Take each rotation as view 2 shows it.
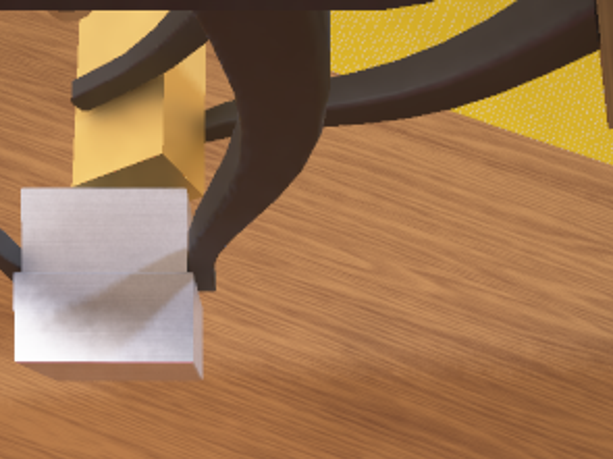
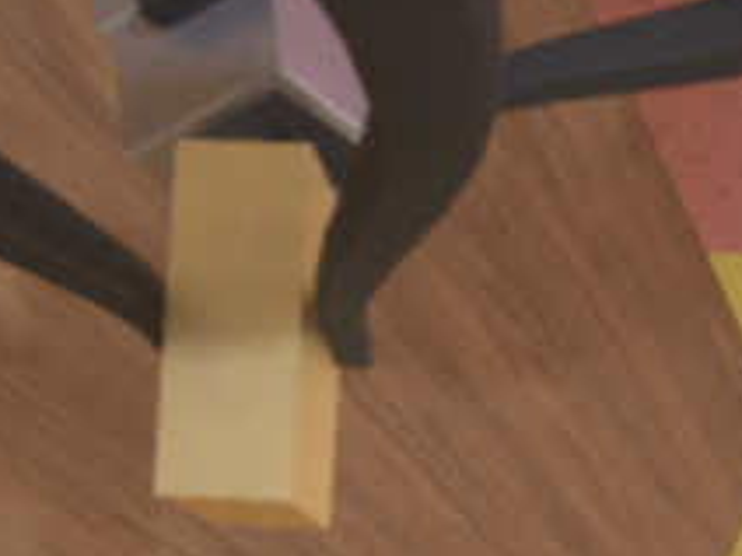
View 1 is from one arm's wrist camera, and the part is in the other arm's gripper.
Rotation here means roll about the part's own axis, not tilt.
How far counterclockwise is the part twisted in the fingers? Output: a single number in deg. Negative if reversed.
4
